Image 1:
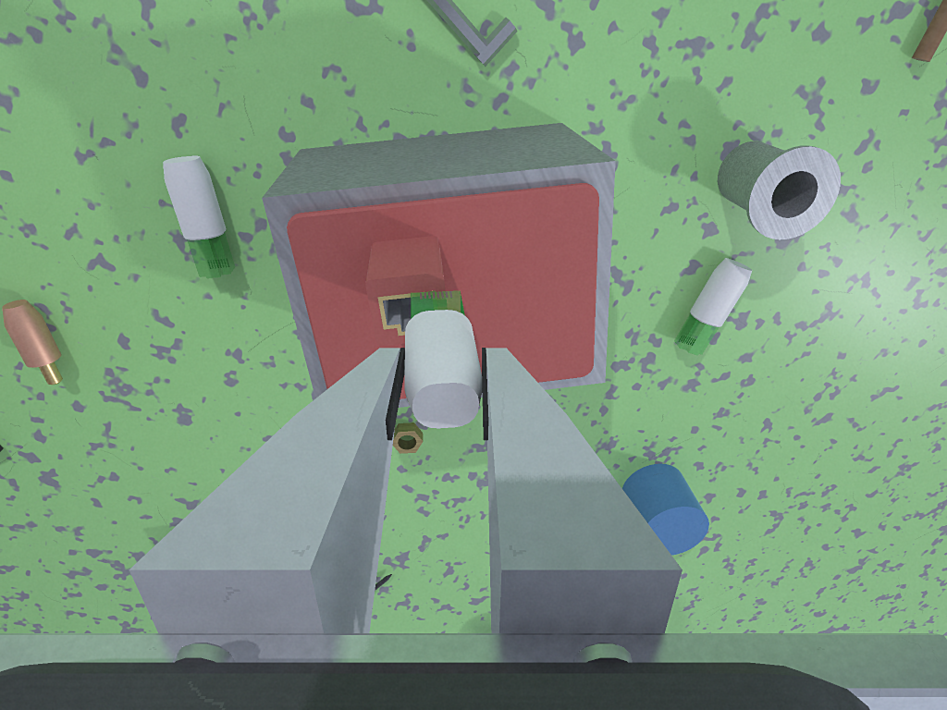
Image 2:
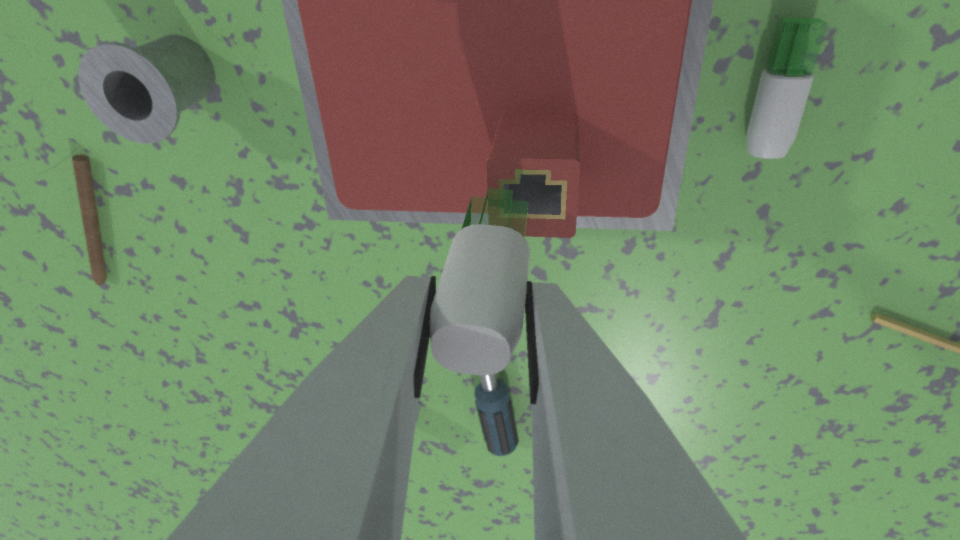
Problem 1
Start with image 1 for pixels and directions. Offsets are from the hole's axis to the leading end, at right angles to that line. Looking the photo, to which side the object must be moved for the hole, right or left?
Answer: Left
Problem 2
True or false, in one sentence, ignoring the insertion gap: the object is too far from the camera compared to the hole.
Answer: False, it is not too far from the camera.
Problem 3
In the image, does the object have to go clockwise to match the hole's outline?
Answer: No.
